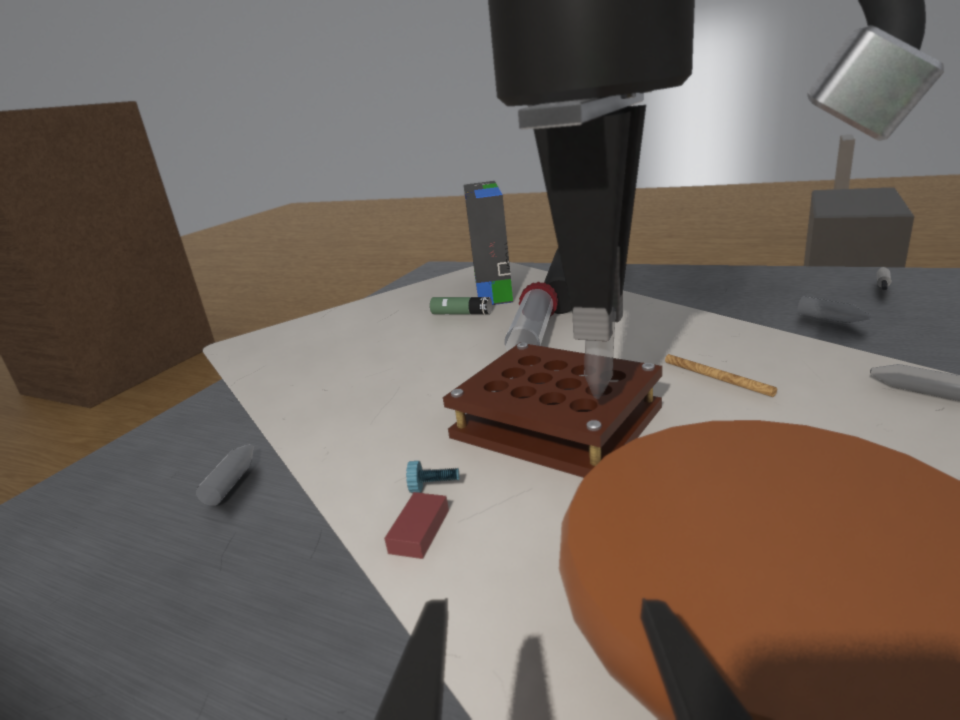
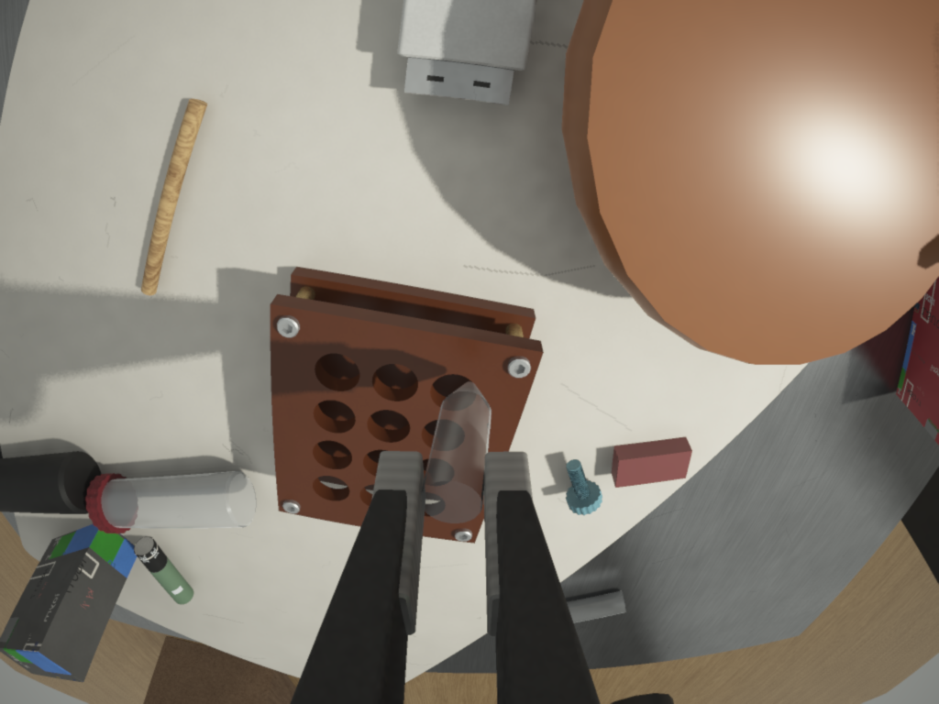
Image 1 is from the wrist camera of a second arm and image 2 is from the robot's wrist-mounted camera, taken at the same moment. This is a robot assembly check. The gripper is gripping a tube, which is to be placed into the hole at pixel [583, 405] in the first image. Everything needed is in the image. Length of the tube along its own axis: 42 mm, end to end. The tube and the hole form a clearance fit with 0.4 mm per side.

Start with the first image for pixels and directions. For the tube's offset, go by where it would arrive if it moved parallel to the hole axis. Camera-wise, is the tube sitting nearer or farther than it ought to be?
nearer
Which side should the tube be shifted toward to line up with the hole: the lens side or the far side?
the far side
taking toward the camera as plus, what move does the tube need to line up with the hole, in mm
-6.6 mm
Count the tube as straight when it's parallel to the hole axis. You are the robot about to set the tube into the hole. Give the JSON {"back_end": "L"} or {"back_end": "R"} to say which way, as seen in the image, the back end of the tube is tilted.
{"back_end": "R"}
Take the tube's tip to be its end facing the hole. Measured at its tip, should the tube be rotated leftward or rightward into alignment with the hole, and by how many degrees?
Rightward, 4°
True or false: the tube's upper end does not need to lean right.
true
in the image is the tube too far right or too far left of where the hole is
too far right
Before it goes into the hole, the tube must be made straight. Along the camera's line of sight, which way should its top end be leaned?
Toward the camera
